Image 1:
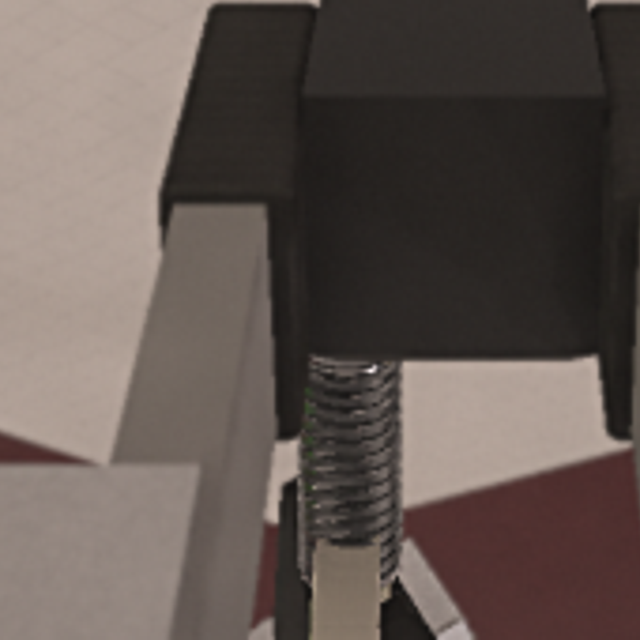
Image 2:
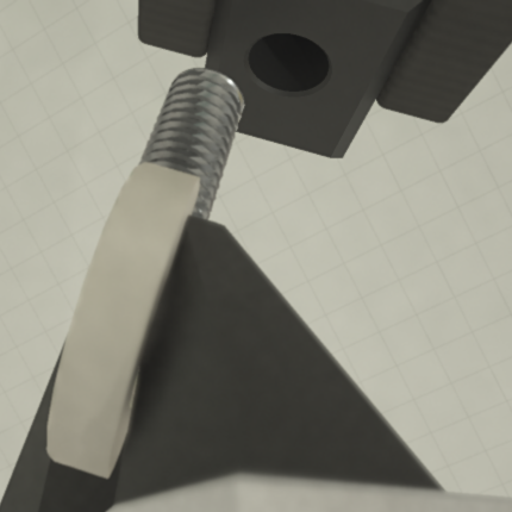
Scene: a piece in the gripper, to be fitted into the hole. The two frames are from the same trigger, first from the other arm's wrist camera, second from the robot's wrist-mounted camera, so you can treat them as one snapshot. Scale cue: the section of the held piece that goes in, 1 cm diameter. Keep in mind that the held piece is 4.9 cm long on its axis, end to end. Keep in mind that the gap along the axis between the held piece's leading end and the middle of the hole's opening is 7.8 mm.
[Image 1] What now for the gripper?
Swing the piece's rear end 7 degrees further from the camera, pivoting on its leading end. Shift the piece 0.87 cm to the right. Then push it straight in.
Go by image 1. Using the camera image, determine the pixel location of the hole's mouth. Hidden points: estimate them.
[443, 268]
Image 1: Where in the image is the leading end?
[349, 341]
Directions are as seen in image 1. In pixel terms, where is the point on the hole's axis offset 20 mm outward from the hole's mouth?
[443, 452]
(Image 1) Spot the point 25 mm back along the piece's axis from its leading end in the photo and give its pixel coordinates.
[350, 586]
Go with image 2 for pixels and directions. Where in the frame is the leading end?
[207, 96]
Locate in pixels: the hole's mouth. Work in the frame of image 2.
[287, 66]
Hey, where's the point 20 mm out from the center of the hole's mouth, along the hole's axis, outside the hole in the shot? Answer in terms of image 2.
[250, 195]
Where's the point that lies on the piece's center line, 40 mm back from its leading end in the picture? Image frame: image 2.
[107, 375]
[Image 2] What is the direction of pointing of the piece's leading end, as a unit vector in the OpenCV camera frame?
[0.29, -0.84, 0.46]
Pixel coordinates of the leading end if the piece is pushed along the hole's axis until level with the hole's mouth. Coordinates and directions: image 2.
[222, 49]
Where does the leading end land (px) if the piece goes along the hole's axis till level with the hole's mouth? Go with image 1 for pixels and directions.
[348, 268]
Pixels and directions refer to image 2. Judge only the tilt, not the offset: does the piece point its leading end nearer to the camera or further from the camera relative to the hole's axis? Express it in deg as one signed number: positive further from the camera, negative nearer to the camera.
7
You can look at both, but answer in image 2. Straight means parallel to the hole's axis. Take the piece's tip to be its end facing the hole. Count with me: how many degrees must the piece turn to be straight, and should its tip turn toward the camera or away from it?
7 degrees, toward the camera.
